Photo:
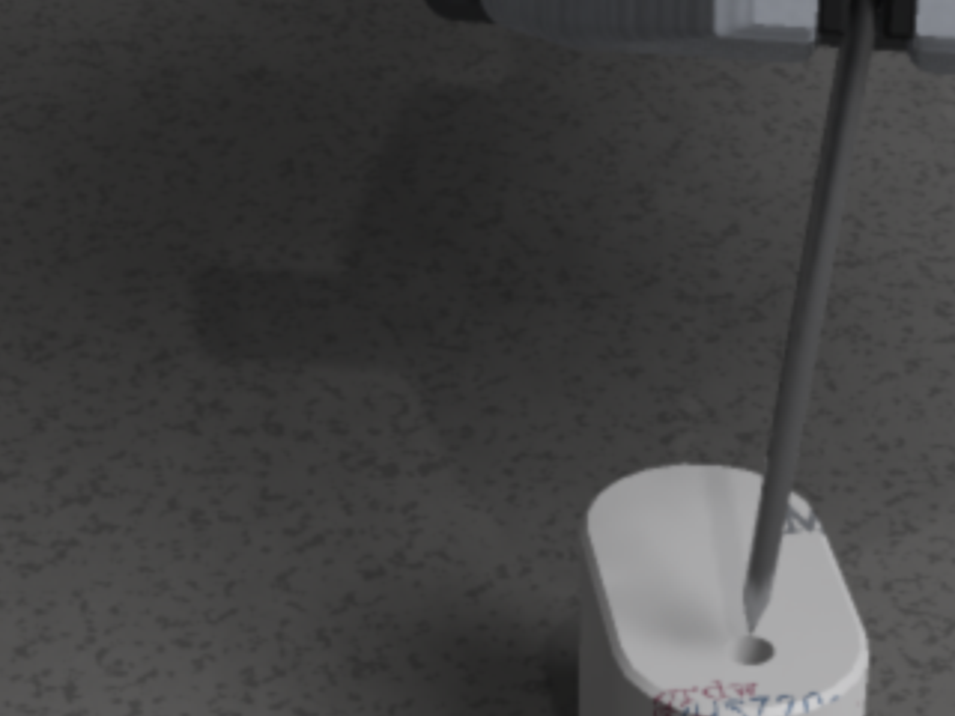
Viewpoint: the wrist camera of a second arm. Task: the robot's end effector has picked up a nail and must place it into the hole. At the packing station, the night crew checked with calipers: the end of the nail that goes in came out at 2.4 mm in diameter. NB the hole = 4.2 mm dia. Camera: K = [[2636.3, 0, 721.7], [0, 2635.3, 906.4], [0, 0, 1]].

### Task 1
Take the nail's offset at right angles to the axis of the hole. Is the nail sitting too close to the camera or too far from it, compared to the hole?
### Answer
Too close

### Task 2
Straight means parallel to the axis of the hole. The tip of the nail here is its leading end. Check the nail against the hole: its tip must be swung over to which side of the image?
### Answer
Right
